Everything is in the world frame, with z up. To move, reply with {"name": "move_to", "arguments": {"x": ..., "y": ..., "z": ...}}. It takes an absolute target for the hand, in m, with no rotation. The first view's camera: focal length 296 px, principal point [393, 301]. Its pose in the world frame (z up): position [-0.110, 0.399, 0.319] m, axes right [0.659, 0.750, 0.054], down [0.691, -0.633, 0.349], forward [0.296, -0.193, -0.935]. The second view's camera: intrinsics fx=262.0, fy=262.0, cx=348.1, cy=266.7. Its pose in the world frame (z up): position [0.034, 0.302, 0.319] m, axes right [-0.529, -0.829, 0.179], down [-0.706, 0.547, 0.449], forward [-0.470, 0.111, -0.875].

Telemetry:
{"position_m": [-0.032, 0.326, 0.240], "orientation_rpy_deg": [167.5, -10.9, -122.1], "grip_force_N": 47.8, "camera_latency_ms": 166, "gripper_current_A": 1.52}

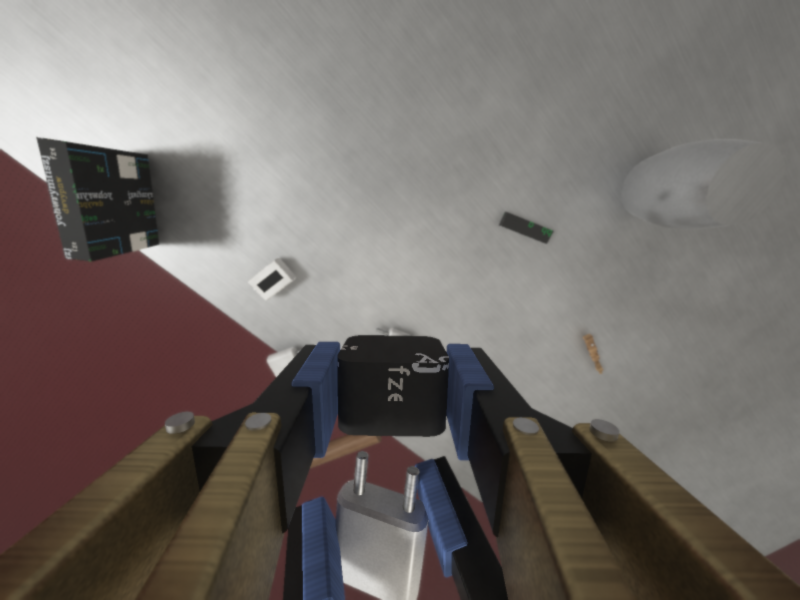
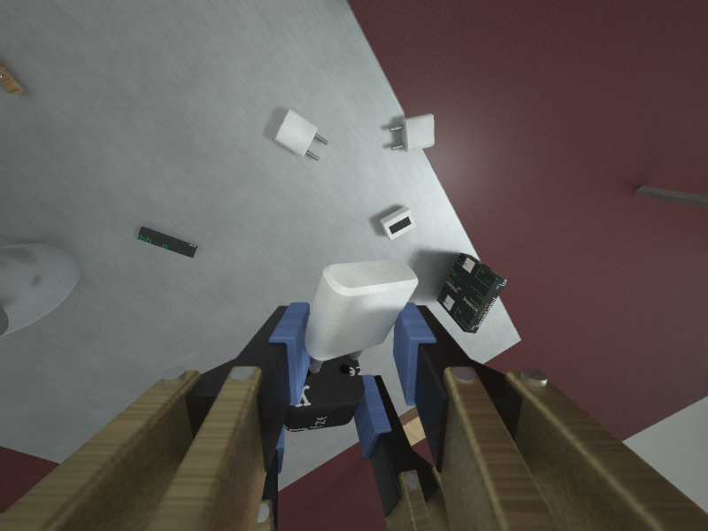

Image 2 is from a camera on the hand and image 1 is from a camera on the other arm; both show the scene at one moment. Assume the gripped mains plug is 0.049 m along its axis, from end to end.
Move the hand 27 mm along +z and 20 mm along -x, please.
{"name": "move_to", "arguments": {"x": -0.052, "y": 0.326, "z": 0.267}}
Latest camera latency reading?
166 ms
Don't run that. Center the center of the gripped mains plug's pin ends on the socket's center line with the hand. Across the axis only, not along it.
{"name": "move_to", "arguments": {"x": -0.030, "y": 0.326, "z": 0.234}}
